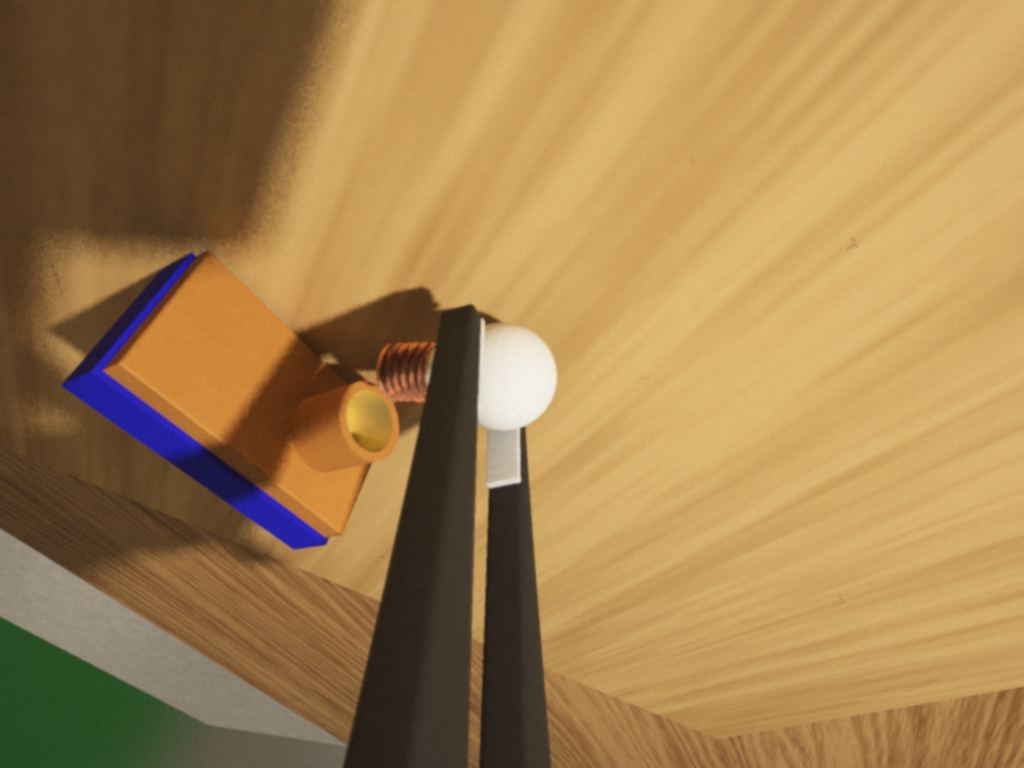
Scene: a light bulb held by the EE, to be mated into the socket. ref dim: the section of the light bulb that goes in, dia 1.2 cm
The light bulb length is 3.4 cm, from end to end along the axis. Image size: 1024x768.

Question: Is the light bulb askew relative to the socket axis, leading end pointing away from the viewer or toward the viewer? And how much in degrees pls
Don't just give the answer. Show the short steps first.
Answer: If it were straight, the light bulb would be seen about 50° from end-on
It's seen about 53° from end-on
Its rear end leans 53 - 50 = 3° away from the viewer, so its leading end points toward the viewer
So: 3 degrees toward
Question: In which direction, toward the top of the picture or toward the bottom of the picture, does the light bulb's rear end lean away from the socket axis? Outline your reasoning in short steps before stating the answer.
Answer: Leading end at [393, 370]
30 mm back along its center line: [528, 378]
If it were straight, that would be at [518, 331]
The difference has a component of 47.5 px toward the bottom of the picture
At about 5.62 px/mm, that's 47.5 / 5.62 = 8.5 mm
Its rear end leans asin(8.5 / 30) = 16° that way, so its leading end points toward the top of the picture
So: down
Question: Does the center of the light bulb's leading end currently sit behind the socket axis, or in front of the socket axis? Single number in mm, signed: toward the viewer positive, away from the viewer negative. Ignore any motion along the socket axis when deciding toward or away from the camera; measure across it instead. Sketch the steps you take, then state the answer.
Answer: Leading end at [393, 370], socket at [370, 420]
Gap along the axis ≈ 10.7 mm
Pushed straight in, it lands at [355, 382]
Its miss has a component of 3.6 px toward the viewer
Scale that way ≈ 3.38 px/mm
Offset = 3.6 / 3.38 = 1.1 mm
So: 1.1
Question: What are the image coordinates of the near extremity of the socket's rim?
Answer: [348, 428]
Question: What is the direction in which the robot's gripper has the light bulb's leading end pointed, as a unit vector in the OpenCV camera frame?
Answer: [-0.89, -0.05, 0.45]
